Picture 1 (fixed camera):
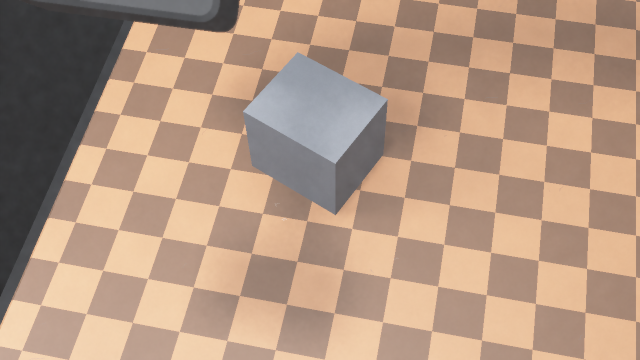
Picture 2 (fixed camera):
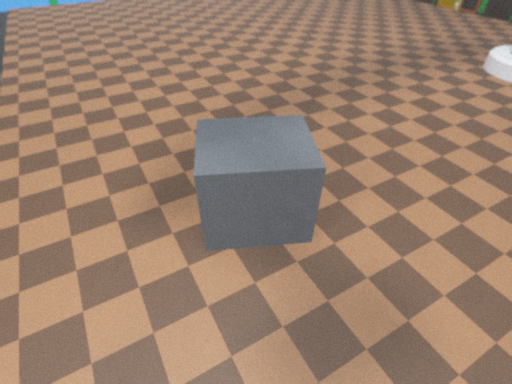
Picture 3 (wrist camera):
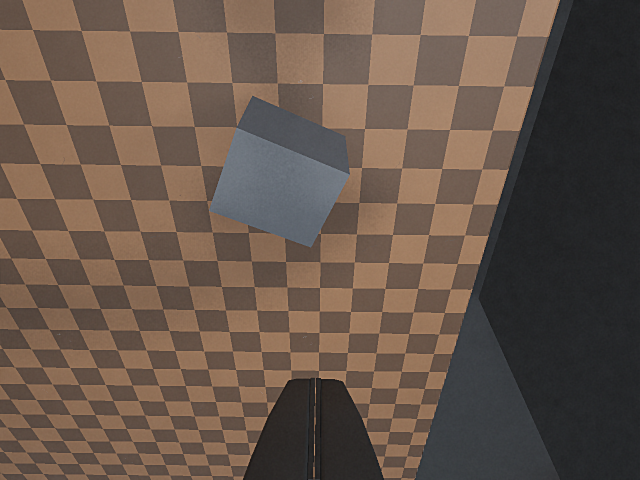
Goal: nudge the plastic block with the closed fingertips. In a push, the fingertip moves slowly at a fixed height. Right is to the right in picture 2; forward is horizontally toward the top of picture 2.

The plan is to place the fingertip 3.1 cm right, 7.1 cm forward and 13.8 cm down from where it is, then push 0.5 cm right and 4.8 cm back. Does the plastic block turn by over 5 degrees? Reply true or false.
true
